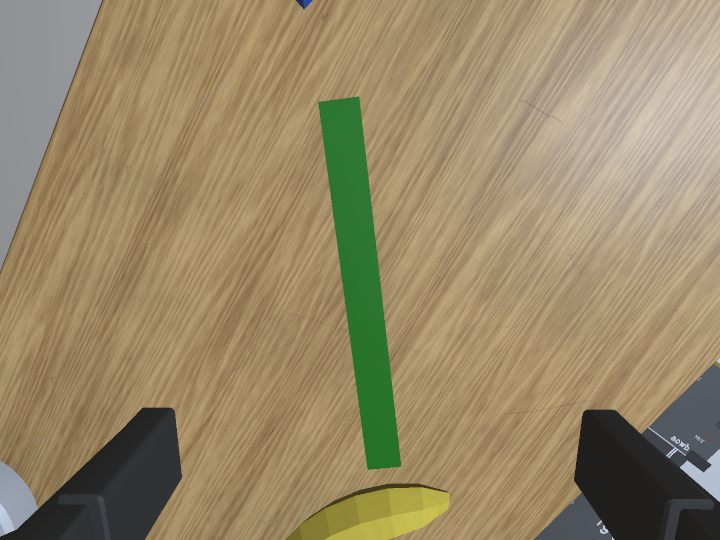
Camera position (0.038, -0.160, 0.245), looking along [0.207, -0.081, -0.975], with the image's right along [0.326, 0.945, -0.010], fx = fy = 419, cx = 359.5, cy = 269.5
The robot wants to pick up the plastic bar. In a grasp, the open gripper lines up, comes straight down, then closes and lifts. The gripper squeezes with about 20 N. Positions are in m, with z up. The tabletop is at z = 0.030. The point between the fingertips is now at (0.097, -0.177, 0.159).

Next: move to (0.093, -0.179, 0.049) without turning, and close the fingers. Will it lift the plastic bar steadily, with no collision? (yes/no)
no
